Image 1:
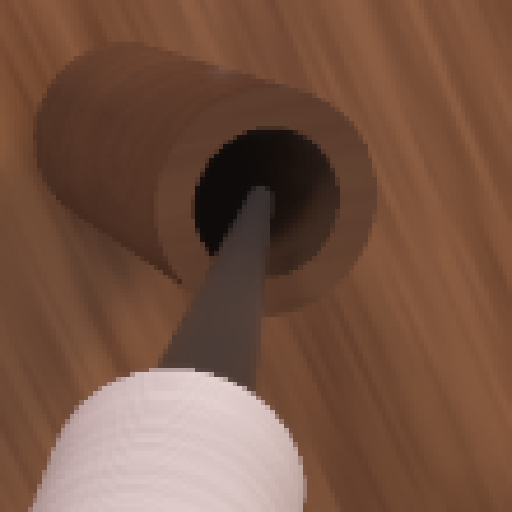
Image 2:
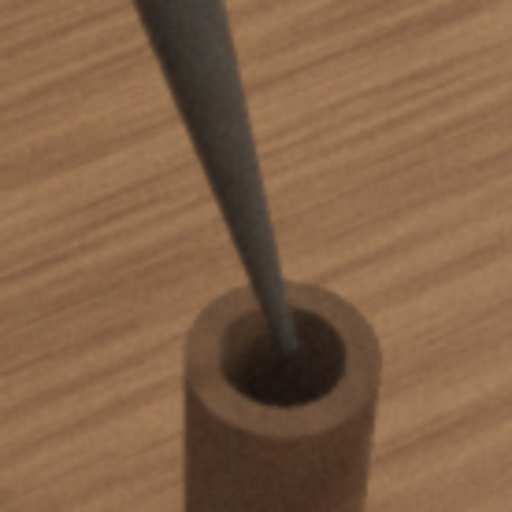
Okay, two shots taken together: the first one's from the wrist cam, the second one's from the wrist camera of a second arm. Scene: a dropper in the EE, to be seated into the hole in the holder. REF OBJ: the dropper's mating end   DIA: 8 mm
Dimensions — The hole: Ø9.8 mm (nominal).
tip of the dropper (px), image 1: x=260, y=198
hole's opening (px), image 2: x=282, y=355
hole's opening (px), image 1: x=266, y=203
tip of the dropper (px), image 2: x=287, y=345

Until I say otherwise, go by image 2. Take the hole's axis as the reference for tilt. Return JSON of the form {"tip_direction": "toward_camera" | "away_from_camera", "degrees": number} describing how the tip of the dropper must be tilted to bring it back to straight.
{"tip_direction": "away_from_camera", "degrees": 16}

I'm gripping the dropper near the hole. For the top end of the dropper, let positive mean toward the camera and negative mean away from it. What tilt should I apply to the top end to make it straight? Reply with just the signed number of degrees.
16
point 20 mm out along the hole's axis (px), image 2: x=292, y=174

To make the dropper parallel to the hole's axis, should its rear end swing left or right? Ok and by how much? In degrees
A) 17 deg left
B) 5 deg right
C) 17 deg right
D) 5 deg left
C
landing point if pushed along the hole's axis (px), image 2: x=287, y=349

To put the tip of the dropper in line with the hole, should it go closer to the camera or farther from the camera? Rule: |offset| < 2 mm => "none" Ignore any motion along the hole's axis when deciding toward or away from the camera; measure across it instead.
none
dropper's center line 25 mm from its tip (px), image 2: x=197, y=58
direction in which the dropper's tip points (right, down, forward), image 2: [0.27, 0.84, 0.46]
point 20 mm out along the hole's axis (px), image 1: x=341, y=239
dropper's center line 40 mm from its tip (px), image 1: x=182, y=464
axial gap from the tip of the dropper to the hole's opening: 0.5 mm
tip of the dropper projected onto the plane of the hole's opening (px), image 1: x=258, y=197

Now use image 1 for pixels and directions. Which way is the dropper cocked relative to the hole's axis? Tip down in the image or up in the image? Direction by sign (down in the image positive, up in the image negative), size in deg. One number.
-15

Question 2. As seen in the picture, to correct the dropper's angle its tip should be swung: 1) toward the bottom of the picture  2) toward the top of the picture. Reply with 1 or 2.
1
